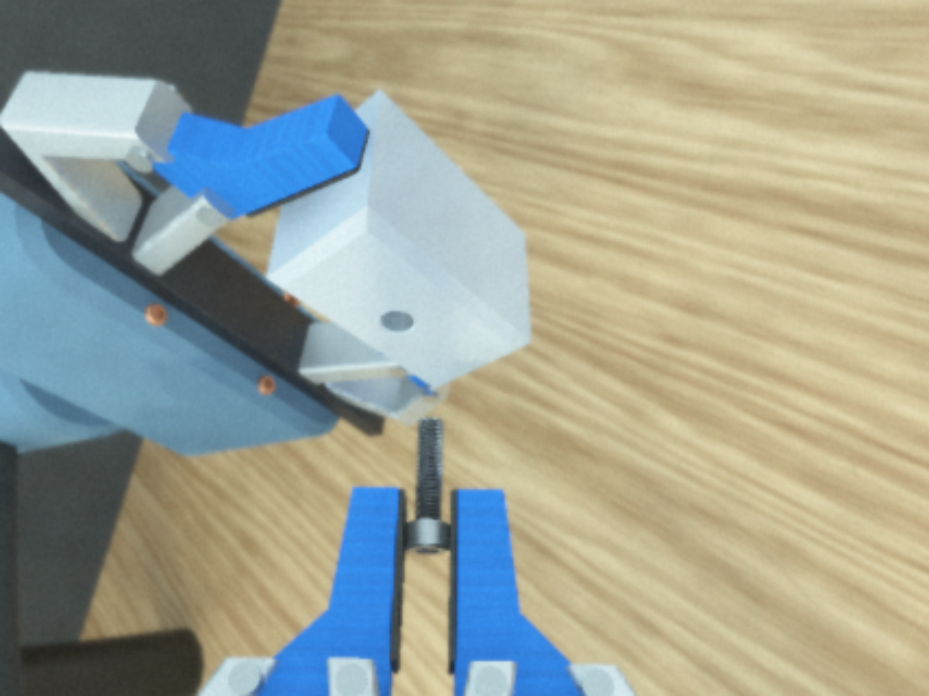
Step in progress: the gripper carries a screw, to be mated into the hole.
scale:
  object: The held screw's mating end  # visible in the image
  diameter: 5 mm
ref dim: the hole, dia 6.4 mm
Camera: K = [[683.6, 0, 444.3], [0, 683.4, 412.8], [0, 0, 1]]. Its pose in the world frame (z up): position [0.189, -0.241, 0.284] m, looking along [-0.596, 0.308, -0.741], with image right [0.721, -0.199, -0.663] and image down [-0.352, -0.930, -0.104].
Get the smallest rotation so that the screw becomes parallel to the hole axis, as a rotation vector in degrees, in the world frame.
[-6, 2, 5]
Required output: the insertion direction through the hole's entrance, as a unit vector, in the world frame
[0.00, 0.95, -0.31]
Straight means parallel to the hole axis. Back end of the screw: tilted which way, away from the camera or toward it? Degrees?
Away from the camera, 8°
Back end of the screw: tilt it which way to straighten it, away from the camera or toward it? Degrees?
Toward the camera, 8°
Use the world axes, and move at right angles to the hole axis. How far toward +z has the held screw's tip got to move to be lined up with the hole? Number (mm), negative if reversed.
8.7
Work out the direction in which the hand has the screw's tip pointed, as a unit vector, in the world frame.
[0.10, 0.97, -0.22]
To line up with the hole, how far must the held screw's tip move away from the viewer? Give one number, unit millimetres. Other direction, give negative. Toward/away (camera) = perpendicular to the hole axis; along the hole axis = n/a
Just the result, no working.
-5.6
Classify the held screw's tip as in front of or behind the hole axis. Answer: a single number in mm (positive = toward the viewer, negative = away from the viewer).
-5.6
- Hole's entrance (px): [397, 323]
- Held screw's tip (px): [430, 421]
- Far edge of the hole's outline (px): [397, 333]
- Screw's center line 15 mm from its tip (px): [428, 499]
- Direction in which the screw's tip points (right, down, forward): [0.02, -0.92, 0.40]
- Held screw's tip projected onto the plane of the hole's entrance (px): [433, 343]
